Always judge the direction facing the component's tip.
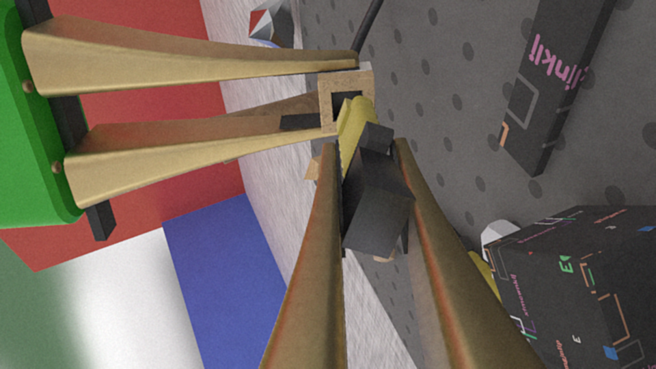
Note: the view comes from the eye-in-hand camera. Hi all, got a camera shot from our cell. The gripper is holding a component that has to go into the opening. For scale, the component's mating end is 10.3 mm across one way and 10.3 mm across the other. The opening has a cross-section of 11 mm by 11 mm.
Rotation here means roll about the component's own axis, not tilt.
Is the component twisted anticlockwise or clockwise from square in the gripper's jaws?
anticlockwise

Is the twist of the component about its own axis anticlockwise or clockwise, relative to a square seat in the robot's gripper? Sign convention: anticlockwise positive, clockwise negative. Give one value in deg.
23
